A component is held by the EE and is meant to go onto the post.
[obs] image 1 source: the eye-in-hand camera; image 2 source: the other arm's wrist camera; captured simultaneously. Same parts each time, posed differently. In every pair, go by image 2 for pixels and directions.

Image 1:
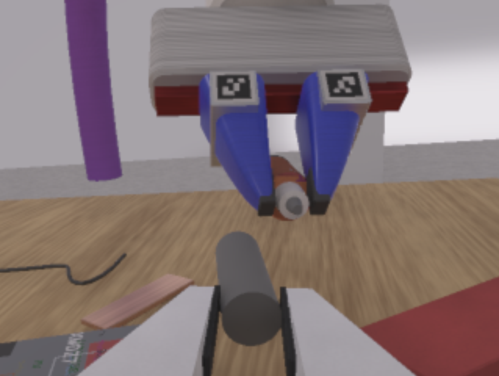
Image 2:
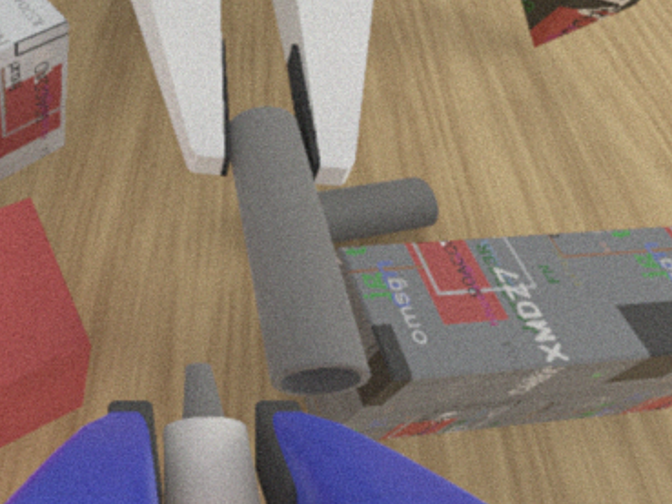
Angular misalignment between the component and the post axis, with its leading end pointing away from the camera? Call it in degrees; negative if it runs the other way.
0
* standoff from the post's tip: 2 mm

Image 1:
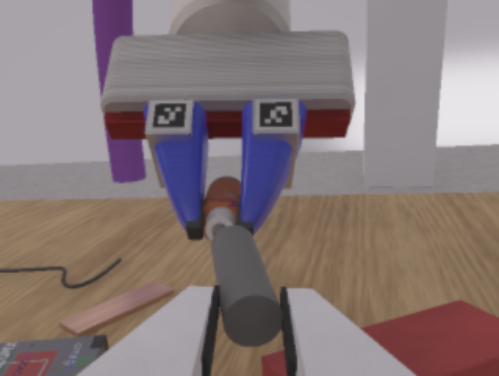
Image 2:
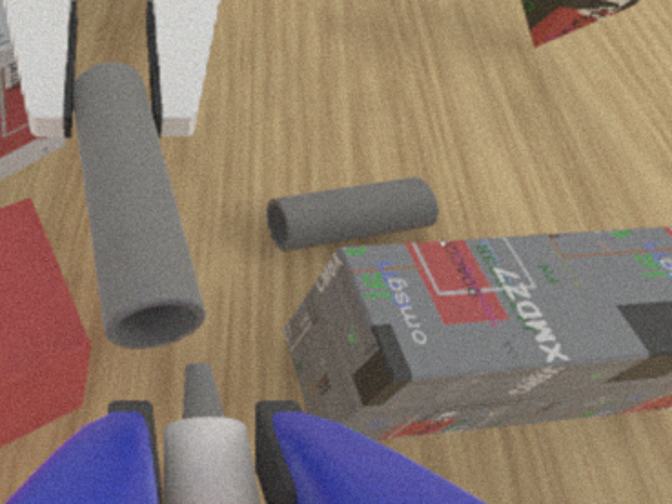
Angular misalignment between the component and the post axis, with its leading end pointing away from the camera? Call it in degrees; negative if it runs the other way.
-2
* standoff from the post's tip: 6 mm

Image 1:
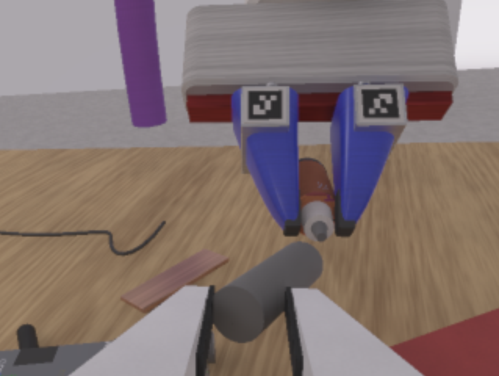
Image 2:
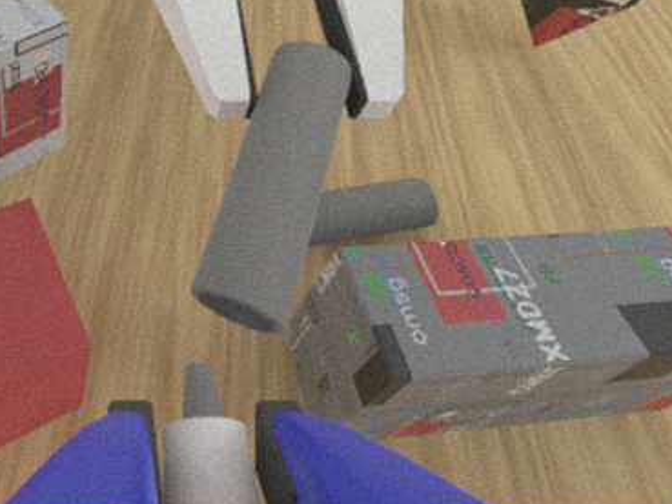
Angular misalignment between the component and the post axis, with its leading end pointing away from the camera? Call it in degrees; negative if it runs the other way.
+8
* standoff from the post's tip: 9 mm

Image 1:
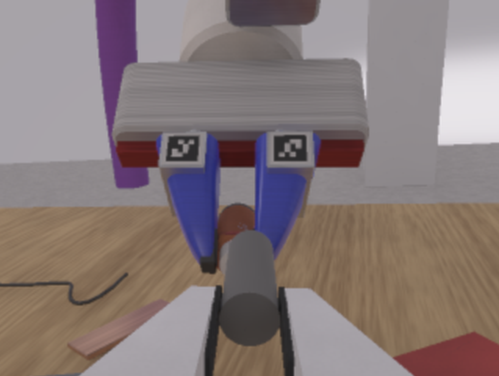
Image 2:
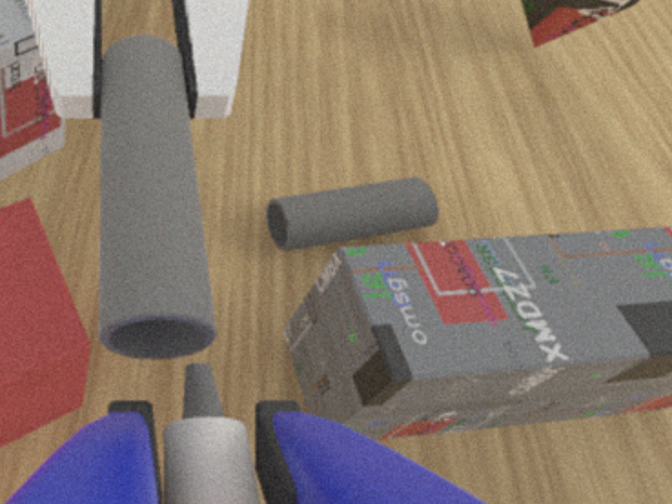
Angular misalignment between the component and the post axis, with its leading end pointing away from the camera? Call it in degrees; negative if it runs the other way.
0
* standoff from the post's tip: 0 mm
